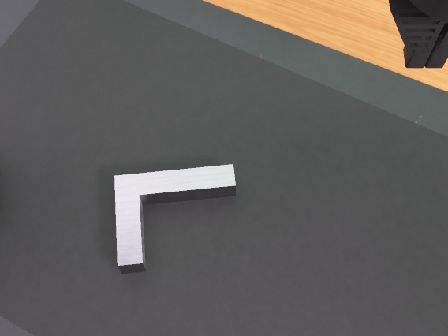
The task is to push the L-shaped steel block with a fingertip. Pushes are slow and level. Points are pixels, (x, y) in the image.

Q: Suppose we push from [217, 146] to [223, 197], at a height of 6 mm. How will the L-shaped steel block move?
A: It slides, and turns clockwise by about 25° (seen from above).
